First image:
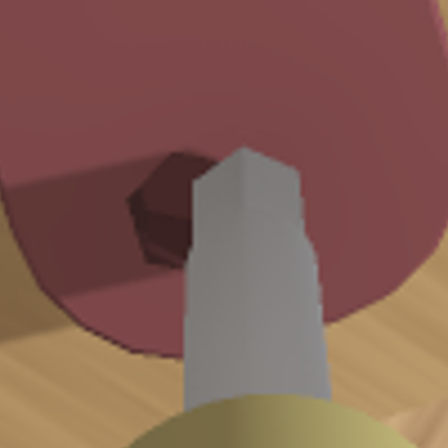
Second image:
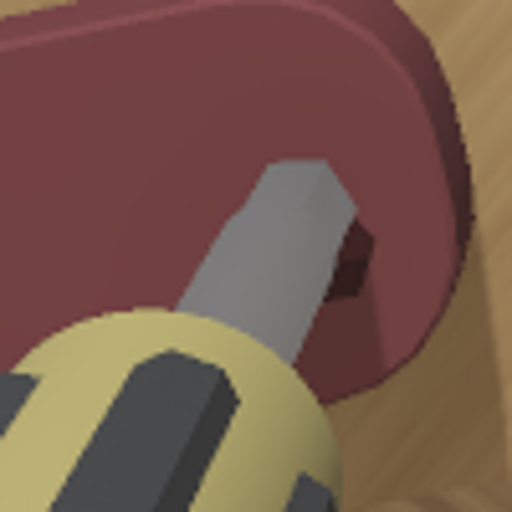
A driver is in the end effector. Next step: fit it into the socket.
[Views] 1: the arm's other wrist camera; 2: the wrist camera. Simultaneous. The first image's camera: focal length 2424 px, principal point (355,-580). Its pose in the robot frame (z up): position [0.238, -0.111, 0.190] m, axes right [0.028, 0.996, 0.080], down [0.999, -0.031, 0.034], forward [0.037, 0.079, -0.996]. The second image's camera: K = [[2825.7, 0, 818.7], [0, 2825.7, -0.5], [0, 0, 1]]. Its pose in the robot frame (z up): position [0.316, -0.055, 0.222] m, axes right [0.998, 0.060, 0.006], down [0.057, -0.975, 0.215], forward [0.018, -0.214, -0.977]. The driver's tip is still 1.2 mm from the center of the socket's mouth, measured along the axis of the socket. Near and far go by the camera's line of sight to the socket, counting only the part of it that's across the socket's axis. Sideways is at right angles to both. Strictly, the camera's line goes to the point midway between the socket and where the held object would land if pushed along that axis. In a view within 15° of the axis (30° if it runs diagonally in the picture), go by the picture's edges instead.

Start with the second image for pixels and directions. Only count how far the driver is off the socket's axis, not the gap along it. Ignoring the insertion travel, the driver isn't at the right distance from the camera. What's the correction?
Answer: Move it farther from the camera.
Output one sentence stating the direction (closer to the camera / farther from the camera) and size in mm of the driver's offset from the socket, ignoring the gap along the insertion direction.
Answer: The driver is 3 mm closer to the camera.
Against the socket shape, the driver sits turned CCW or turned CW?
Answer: CW
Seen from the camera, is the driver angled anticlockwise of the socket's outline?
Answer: No
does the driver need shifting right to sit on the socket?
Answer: yes
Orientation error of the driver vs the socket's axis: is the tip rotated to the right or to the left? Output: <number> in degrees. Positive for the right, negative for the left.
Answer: -1
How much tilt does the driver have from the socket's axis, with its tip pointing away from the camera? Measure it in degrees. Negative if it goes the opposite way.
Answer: -1
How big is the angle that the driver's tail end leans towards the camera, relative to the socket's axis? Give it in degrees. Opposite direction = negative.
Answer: -1
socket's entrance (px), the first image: (191,213)
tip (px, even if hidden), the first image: (248,203)
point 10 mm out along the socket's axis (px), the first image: (193,280)
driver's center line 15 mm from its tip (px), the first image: (253,312)
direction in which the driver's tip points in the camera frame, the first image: [-0.06, -0.05, 1.00]
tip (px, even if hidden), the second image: (301,207)
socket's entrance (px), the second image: (316,252)
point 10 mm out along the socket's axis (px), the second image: (288,302)
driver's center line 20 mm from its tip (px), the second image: (245,316)
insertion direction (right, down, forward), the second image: [-0.01, -0.21, 0.98]
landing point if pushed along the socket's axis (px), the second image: (304,201)
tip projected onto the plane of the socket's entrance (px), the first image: (247,196)
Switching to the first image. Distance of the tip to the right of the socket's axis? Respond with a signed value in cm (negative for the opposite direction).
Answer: 0.3
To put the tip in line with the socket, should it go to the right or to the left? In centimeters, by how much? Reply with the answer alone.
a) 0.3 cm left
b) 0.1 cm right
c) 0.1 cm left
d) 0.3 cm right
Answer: a
